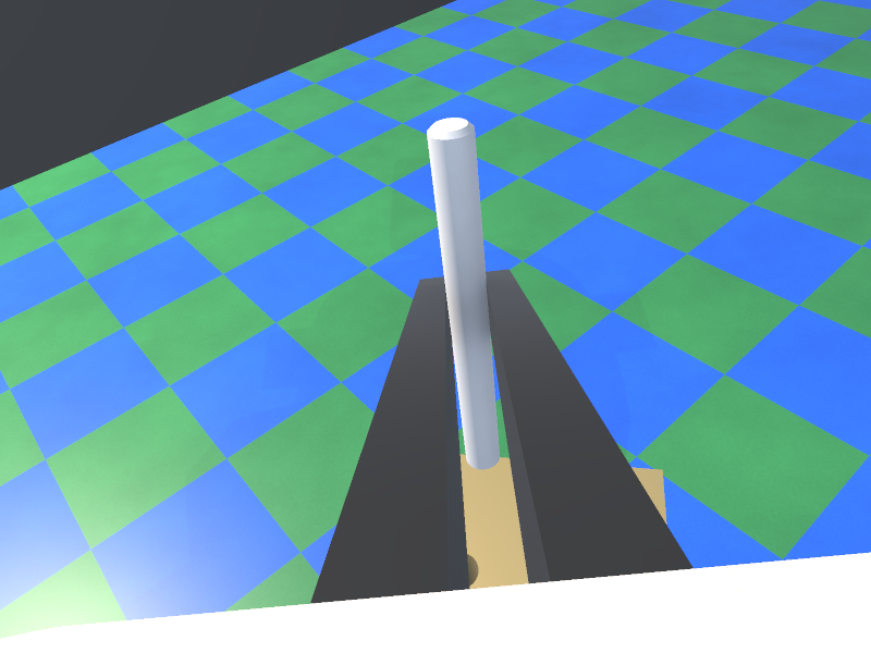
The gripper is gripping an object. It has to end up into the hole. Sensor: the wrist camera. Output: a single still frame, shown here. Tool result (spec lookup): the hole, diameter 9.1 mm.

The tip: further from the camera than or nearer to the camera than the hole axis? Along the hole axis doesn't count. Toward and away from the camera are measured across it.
Further

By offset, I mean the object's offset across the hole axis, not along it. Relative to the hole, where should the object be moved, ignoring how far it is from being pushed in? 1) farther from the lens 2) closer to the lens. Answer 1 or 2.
2

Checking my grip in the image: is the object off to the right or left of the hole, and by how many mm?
Right, 9 mm

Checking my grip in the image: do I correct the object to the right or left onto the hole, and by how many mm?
Left, 9 mm

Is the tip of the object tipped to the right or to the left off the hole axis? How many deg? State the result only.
0.9 deg left

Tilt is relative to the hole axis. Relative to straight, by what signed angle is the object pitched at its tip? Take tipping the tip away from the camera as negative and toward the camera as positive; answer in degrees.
+5.7°

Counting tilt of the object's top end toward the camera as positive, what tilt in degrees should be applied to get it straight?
5.7°
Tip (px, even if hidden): [483, 459]
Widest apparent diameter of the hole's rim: 39 px
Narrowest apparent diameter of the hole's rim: 37 px
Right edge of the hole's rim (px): [478, 567]
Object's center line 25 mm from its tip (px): [474, 374]
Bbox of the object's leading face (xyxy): [470, 449, 495, 469]
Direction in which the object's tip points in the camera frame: [0.11, 0.79, 0.60]
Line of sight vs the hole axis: 27.3 deg
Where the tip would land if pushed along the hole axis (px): [490, 520]
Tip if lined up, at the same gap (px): [447, 511]
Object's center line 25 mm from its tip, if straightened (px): [474, 383]
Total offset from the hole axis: 15 mm
